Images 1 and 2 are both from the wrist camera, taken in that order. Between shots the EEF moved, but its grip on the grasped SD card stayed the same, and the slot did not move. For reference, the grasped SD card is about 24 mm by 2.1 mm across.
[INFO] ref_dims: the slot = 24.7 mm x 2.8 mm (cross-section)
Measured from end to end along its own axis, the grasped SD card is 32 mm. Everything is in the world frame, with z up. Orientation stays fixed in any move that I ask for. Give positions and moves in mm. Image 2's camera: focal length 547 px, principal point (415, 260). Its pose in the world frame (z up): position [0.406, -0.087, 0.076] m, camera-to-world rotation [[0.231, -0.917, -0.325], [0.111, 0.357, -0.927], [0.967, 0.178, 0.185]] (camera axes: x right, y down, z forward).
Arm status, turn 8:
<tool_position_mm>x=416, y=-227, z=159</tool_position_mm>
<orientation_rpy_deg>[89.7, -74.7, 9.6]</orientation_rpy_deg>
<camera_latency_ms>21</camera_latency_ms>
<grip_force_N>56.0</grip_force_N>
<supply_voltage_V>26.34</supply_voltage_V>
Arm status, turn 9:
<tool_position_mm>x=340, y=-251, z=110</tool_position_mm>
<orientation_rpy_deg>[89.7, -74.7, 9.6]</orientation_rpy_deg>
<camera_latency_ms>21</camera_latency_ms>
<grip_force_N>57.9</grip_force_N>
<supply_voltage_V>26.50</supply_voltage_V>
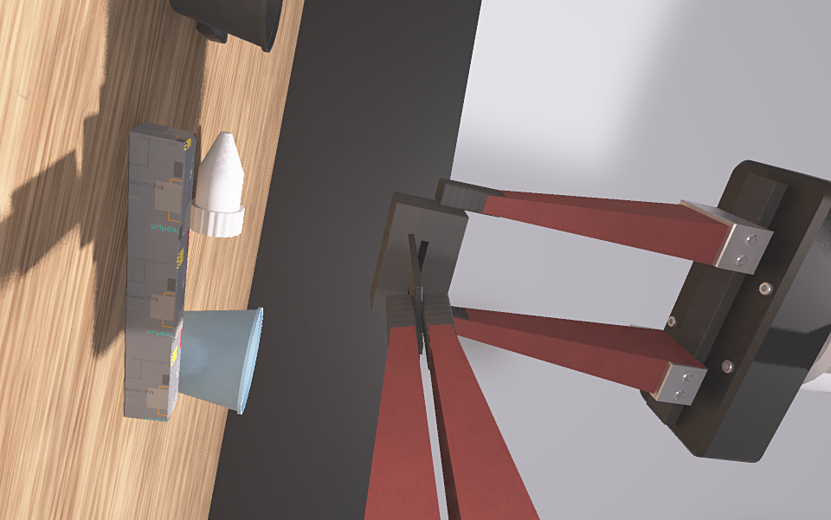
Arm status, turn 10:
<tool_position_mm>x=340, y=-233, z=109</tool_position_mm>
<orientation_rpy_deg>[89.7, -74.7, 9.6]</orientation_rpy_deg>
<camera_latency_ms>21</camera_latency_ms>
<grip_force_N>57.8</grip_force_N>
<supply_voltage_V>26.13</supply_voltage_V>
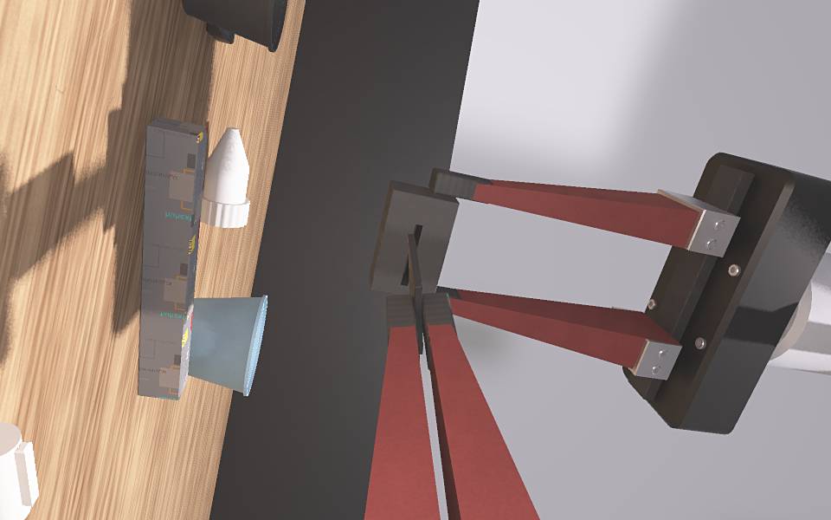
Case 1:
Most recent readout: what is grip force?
57.8 N
